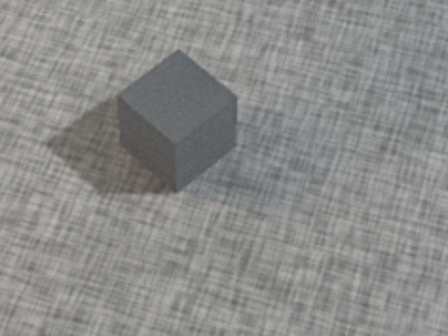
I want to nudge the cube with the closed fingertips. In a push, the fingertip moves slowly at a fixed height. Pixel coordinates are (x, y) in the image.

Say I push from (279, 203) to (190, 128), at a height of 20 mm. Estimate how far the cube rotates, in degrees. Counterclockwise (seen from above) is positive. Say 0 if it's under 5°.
0
